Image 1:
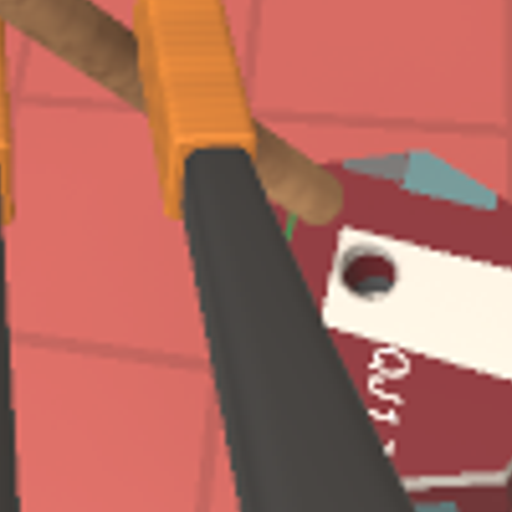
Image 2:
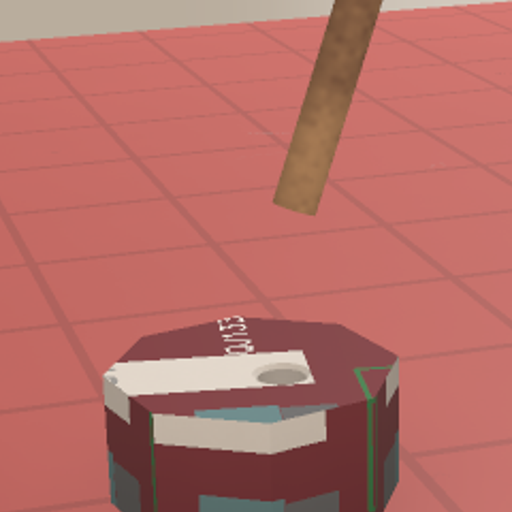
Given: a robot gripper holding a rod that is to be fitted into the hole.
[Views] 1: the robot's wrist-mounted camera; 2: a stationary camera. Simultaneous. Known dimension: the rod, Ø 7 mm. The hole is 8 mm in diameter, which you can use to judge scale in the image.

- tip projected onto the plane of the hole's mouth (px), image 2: [297, 367]
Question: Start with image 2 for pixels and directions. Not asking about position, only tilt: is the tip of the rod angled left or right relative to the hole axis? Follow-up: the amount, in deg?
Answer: left, 19 deg
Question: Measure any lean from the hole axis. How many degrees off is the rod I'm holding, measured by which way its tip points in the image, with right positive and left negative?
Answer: -19°
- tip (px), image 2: [293, 209]
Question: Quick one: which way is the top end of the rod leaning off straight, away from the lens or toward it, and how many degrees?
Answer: Away from the lens, 11°
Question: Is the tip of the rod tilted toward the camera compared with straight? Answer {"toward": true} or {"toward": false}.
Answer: {"toward": true}
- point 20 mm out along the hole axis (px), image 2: [278, 253]
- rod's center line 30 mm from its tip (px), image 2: [352, 20]
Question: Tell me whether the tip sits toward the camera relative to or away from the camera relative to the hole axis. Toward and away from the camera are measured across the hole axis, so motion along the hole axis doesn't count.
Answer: away
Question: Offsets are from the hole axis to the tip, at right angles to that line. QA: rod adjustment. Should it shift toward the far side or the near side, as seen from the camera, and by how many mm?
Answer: Near side, 2.4 mm
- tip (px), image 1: [319, 198]
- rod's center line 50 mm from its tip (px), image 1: [90, 40]
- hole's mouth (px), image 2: [281, 373]
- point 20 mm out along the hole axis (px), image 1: [350, 209]
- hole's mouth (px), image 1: [367, 267]
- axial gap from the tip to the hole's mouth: 26.5 mm
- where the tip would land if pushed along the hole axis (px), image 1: [345, 275]
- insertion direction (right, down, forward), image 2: [0.03, 0.93, 0.36]
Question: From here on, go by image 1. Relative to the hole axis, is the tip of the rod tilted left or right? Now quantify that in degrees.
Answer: right, 21 deg
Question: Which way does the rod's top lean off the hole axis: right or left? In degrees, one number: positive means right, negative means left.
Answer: -21
